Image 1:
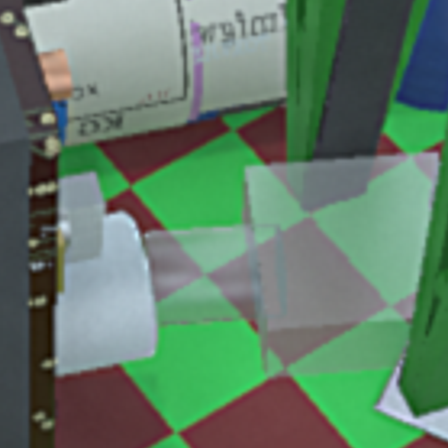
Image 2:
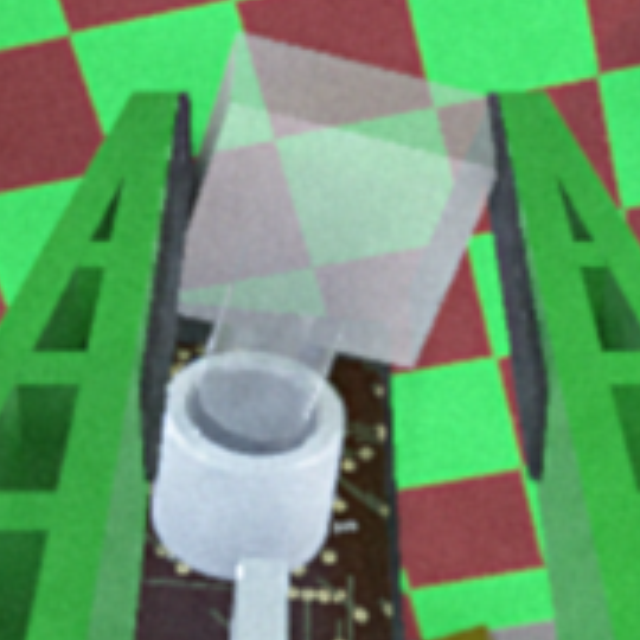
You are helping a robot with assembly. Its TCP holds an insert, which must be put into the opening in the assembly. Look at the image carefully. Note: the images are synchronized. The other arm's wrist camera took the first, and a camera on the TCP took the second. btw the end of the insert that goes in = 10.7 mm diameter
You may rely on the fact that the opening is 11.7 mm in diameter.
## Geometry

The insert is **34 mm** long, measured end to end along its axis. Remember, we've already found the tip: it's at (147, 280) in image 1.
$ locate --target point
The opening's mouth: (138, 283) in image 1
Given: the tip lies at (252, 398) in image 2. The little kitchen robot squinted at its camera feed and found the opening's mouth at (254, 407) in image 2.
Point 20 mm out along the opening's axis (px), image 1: (306, 250)
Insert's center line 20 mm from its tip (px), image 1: (321, 266)
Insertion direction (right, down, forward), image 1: [-0.97, 0.19, -0.12]
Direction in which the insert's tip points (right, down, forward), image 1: [-1.00, 0.08, 0.02]
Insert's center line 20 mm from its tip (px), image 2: (314, 233)
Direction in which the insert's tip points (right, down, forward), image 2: [-0.29, 0.80, 0.53]
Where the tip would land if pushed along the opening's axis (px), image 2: (251, 407)
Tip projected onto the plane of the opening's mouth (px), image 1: (138, 281)
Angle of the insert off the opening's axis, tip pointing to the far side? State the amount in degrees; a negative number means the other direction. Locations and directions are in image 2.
2.1
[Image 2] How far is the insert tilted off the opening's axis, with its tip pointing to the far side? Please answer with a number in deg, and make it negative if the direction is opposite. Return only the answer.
2.1
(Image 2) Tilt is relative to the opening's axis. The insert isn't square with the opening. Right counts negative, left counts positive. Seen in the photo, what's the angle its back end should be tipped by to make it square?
10.0°
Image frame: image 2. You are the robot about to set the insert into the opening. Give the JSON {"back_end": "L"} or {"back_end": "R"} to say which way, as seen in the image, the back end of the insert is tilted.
{"back_end": "R"}
